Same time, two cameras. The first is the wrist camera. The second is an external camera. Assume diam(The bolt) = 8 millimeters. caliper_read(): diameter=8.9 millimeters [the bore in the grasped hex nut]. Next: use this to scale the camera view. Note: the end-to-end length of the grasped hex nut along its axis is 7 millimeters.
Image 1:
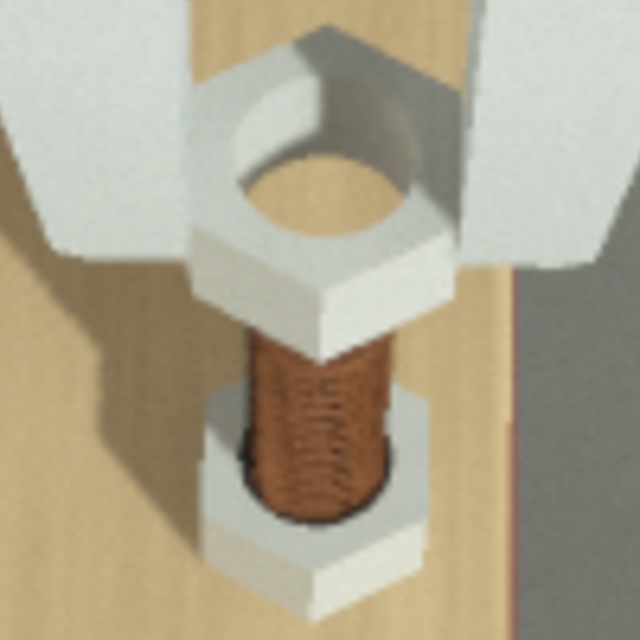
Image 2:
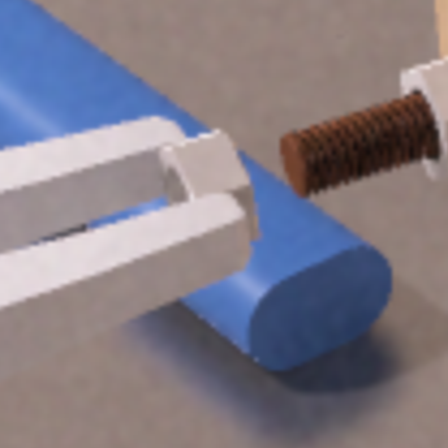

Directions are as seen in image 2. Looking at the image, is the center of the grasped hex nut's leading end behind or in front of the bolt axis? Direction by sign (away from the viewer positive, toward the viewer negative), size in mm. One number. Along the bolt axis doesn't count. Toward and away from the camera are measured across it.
0
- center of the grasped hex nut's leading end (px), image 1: [323, 233]
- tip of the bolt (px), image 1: [321, 305]
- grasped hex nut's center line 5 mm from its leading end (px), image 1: [324, 177]
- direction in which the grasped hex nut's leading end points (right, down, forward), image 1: [0.01, 0.33, 0.94]
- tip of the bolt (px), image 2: [292, 167]
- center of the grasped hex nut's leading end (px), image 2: [237, 184]
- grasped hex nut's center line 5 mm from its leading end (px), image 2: [196, 198]
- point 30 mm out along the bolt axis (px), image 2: [45, 245]
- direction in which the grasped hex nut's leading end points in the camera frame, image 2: [0.93, -0.32, 0.20]
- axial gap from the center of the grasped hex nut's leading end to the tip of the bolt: 7 mm
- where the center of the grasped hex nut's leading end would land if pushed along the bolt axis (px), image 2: [292, 167]
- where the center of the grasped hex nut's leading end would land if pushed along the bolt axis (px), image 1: [321, 305]
